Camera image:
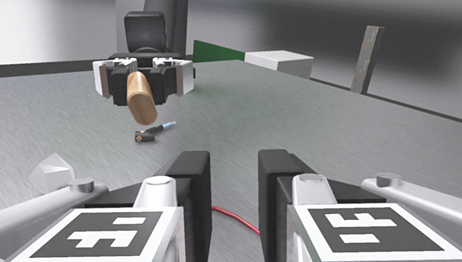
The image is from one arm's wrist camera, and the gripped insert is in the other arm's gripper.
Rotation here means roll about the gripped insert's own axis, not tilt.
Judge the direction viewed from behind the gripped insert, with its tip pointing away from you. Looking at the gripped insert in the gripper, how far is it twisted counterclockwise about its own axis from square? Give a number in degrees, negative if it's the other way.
-20

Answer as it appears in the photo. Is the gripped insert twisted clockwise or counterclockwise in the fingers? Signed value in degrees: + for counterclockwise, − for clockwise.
20

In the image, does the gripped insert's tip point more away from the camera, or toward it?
Toward

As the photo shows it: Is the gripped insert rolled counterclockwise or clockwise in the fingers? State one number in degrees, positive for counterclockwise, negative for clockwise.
20

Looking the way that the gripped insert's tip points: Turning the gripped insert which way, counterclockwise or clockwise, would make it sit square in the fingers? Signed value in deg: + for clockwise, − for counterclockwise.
-20
